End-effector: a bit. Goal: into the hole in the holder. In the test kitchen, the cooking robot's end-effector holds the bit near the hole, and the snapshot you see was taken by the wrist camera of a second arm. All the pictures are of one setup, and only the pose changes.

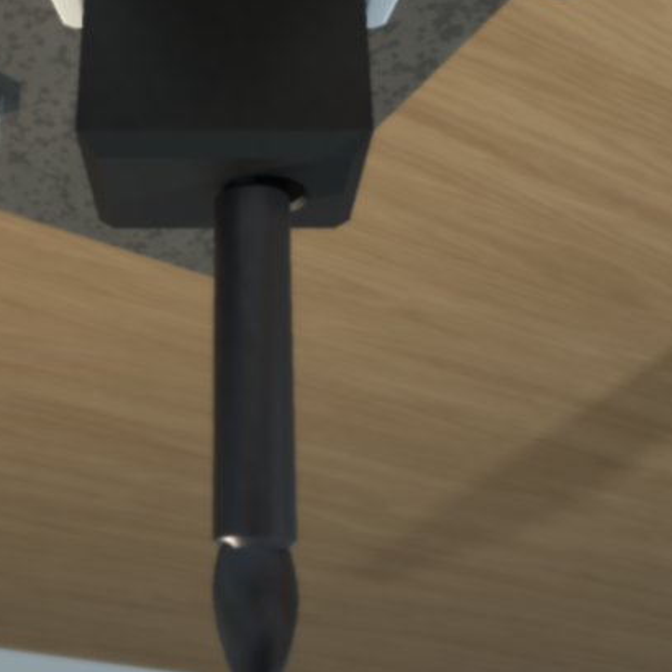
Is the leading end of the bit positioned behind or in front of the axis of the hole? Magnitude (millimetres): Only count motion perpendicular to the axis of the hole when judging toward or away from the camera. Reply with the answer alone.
in front, 1 mm
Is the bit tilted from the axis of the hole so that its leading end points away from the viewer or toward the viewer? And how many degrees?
toward, 2°
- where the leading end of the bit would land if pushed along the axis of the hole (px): [251, 192]
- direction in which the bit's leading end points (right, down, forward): [0.00, -0.94, 0.34]

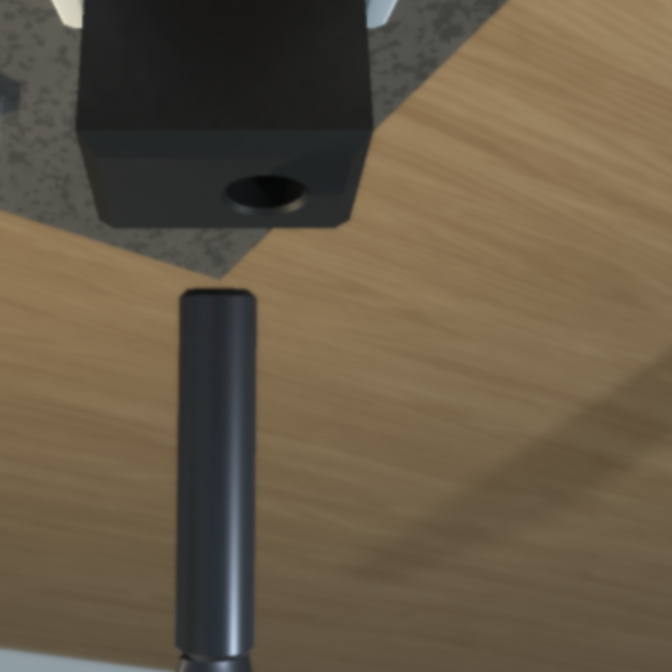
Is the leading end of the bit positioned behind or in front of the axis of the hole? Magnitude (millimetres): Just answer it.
0 mm
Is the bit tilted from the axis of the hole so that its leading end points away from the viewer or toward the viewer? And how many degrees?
toward, 18°
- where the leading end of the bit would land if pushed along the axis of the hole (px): [218, 195]
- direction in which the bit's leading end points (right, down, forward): [0.01, -1.00, 0.06]

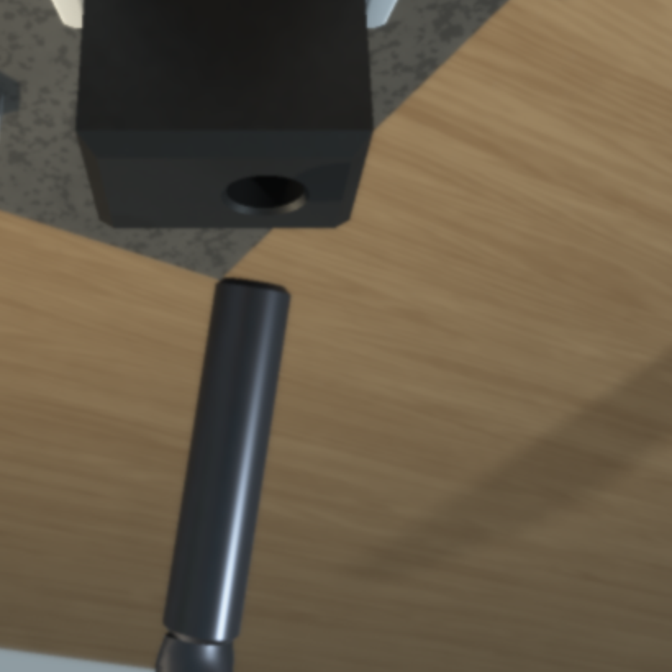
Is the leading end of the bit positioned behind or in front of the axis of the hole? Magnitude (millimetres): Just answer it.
behind, 1 mm
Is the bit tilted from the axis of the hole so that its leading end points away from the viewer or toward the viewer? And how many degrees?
toward, 18°
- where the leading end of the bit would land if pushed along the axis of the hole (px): [253, 199]
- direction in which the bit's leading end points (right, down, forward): [0.15, -0.99, 0.06]

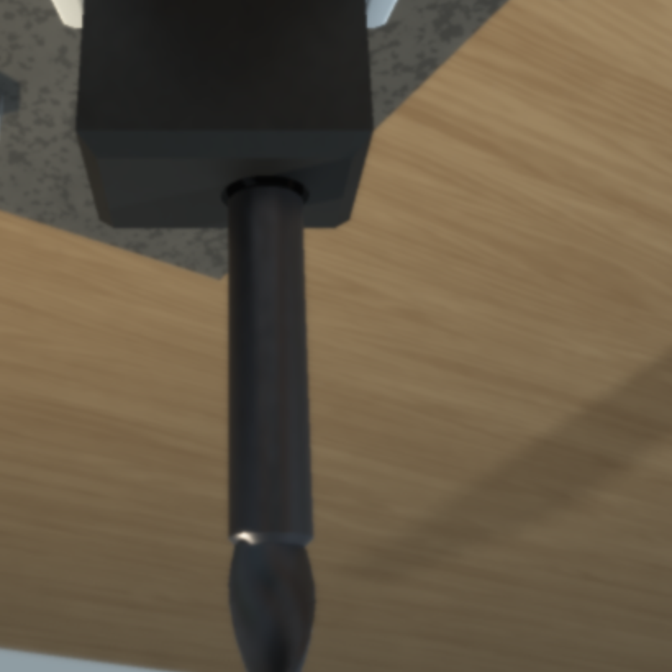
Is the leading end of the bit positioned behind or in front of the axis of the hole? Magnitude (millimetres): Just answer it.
0 mm
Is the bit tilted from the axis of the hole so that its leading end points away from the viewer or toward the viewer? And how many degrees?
0°
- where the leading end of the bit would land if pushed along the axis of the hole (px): [265, 196]
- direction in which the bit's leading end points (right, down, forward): [0.00, -0.93, 0.38]

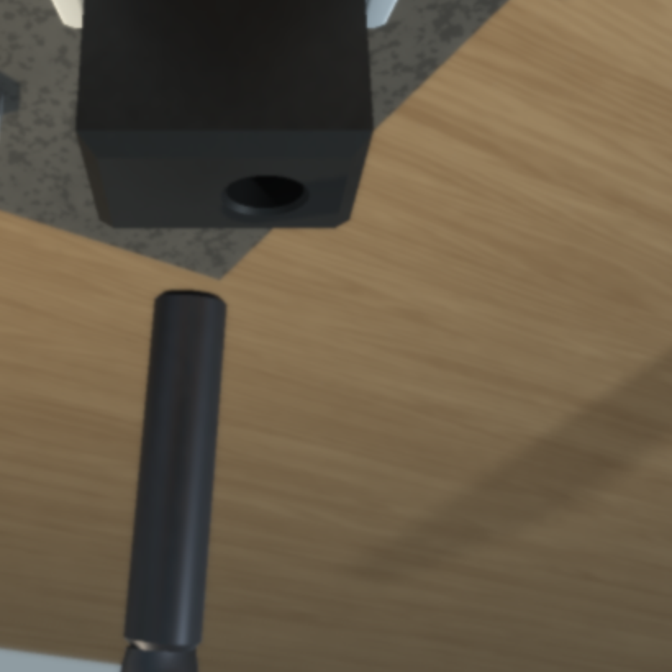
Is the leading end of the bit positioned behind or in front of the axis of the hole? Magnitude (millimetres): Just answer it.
behind, 7 mm
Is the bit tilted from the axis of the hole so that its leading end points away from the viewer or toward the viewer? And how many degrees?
toward, 9°
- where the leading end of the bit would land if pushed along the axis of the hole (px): [192, 220]
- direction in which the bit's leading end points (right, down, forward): [0.07, -0.97, 0.22]

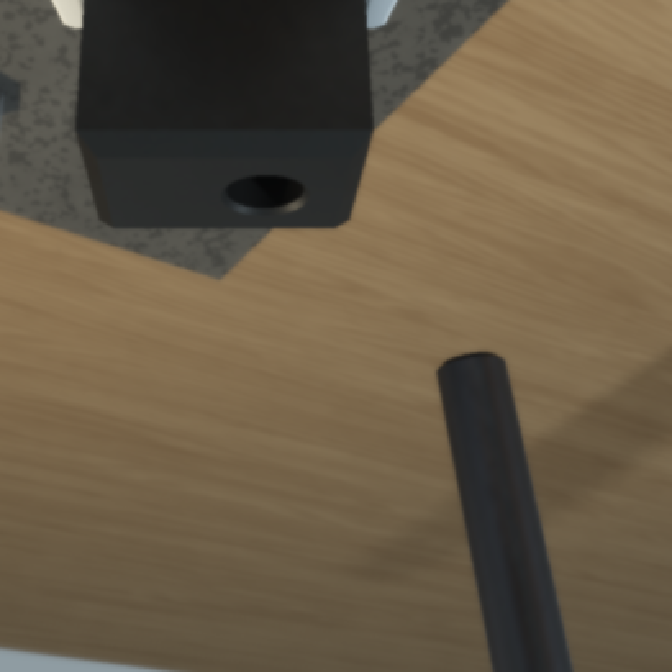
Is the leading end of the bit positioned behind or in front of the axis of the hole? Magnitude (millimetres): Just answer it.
behind, 23 mm
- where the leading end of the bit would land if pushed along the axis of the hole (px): [458, 252]
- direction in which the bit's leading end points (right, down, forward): [-0.10, -0.92, 0.38]

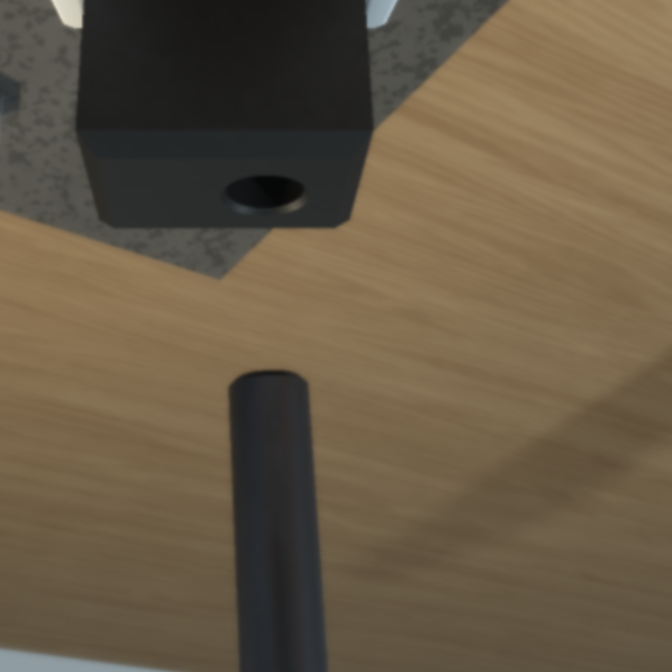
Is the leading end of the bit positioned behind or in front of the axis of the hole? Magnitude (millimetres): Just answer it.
0 mm
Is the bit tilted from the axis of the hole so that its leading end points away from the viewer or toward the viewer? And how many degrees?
toward, 1°
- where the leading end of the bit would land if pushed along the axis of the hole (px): [264, 196]
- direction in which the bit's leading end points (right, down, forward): [-0.04, -0.93, 0.36]

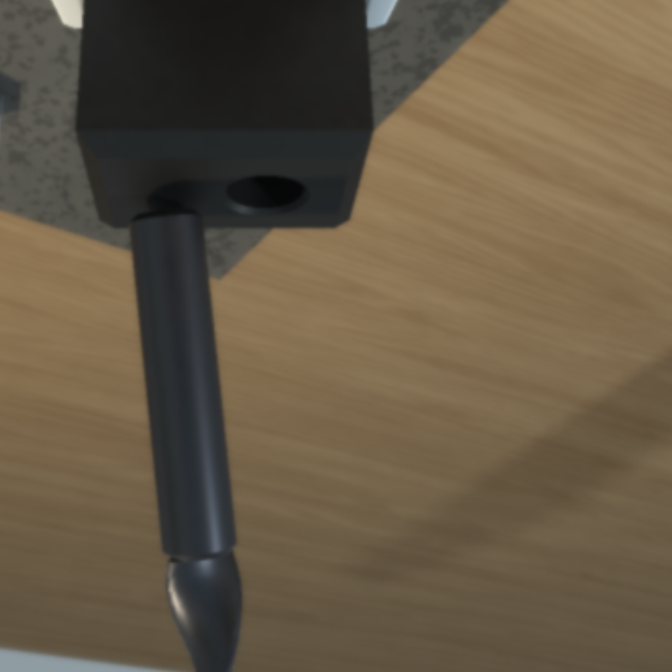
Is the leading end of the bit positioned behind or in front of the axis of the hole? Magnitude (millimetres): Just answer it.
behind, 2 mm
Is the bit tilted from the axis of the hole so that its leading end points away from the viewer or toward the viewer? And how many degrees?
toward, 19°
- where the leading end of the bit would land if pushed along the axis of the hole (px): [165, 201]
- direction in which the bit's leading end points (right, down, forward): [-0.11, -0.99, 0.04]
